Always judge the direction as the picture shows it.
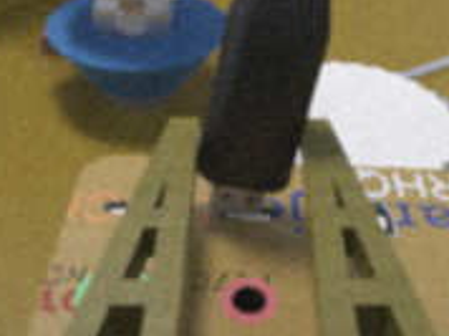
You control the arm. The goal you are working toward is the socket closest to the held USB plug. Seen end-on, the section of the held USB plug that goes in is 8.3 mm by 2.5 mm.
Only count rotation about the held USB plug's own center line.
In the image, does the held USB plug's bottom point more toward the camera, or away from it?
Away
